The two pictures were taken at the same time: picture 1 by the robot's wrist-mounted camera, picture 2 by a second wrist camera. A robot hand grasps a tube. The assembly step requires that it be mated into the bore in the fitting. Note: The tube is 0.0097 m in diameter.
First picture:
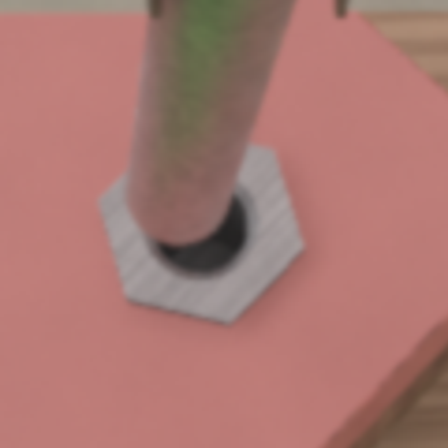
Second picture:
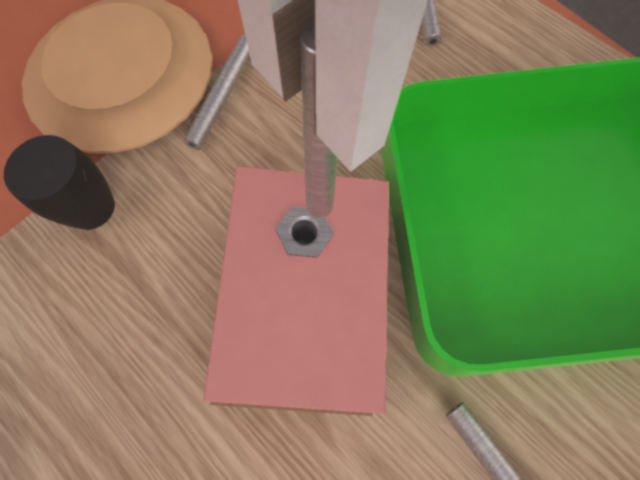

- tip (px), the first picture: [177, 193]
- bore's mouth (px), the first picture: [200, 223]
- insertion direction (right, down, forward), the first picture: [0.00, 0.15, 0.99]
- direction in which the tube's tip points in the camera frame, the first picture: [-0.12, 0.16, 0.98]
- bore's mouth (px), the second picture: [304, 231]
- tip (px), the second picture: [319, 205]
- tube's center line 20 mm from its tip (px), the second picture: [320, 173]
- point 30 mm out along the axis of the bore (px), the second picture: [310, 198]
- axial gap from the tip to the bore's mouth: 22.4 mm
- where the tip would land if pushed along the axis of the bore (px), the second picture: [314, 228]
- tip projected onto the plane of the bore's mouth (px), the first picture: [186, 256]
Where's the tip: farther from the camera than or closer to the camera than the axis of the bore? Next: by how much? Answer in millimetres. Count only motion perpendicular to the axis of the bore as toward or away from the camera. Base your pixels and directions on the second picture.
1.8 mm farther
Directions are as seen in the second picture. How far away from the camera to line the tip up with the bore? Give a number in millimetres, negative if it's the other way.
-1.8
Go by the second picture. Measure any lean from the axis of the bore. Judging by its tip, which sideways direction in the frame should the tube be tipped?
Left
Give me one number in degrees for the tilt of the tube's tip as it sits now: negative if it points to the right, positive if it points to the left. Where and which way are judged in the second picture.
-5.2°
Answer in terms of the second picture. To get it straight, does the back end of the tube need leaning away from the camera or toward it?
Toward the camera
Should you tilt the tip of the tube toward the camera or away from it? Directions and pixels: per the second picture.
away
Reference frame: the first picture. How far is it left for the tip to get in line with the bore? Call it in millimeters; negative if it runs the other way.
-1.9
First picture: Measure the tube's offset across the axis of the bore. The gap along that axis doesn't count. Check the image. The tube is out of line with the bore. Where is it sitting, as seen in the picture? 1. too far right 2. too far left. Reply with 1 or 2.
2
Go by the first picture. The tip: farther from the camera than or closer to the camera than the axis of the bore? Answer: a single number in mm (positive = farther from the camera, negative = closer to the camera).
-3.4
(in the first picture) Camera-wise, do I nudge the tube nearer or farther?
farther
